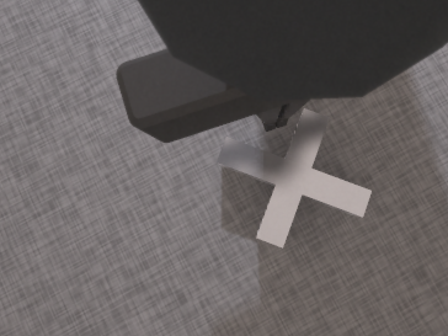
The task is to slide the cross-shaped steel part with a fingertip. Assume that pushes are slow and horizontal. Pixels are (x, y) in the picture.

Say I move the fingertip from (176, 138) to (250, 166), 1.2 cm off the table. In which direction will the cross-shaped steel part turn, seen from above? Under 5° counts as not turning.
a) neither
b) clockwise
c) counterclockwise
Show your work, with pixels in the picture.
In the picture, it goes mostly right.
The center of mass is at (291, 177).
The push's line passes through the center of mass.
Pushing right, through the center of mass, slides it with almost no turn.
Answer: a
